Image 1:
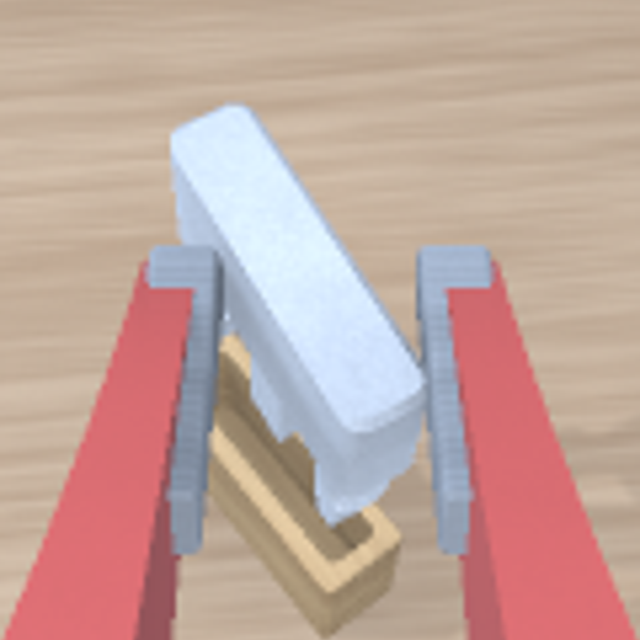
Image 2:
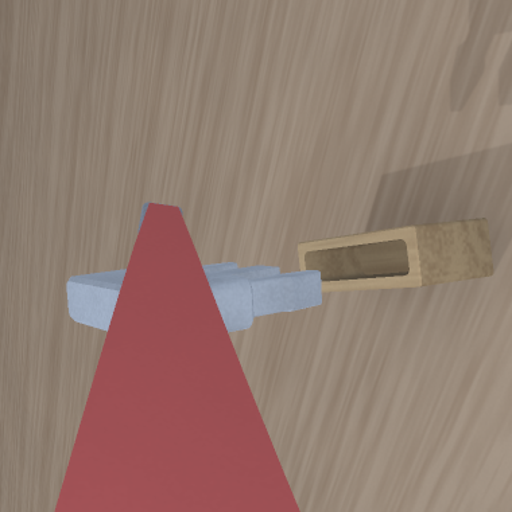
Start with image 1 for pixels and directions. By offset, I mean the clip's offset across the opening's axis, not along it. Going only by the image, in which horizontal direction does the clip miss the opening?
Rightward
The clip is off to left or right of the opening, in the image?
Right
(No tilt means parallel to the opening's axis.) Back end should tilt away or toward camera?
away
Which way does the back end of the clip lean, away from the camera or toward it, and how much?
Toward the camera, 3 degrees.
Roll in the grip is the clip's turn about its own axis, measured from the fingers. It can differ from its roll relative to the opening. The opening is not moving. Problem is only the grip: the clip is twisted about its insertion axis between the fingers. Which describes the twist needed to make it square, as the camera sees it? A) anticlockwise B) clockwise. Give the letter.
B
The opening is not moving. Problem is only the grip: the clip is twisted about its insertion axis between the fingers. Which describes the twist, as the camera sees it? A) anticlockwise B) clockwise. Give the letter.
A
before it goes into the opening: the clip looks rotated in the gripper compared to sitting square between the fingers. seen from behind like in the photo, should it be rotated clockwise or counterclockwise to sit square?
clockwise
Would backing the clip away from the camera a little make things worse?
No
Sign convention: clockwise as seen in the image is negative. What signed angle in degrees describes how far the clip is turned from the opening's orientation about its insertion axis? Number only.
-8
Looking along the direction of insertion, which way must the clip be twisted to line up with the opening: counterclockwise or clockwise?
counterclockwise
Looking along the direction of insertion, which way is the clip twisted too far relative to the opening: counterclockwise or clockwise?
clockwise
